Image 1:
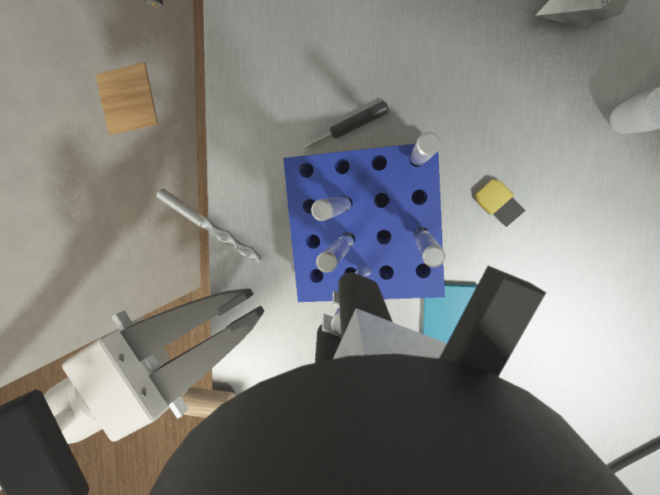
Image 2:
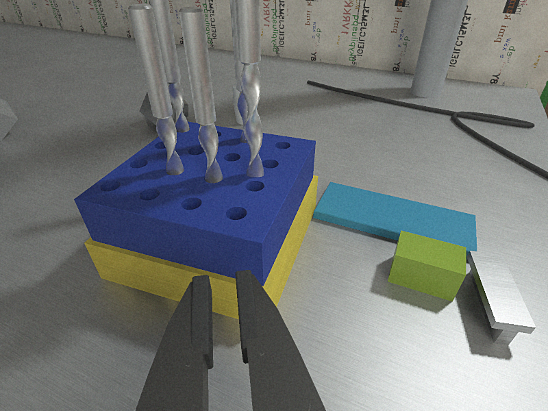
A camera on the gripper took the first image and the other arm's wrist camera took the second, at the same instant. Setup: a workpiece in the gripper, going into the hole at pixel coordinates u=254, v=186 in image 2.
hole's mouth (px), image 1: (350, 274)
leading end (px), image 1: (364, 268)
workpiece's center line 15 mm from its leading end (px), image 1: (363, 272)
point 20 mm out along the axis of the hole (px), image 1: (347, 280)
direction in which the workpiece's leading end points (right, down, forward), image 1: [0.17, -0.15, 0.97]
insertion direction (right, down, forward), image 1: [0.17, -0.15, 0.97]
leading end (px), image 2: (255, 174)
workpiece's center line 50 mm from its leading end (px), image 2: (251, 94)
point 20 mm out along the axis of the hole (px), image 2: (253, 156)
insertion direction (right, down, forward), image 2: [0.00, 0.79, 0.61]
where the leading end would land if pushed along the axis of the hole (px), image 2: (255, 175)
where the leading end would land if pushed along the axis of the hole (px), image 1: (364, 268)

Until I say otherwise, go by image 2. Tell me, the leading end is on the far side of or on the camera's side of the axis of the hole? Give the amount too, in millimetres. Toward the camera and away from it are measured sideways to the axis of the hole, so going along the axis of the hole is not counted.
far side, 12 mm

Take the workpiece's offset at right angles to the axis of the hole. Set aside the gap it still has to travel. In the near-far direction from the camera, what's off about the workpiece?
It's too far from the camera.
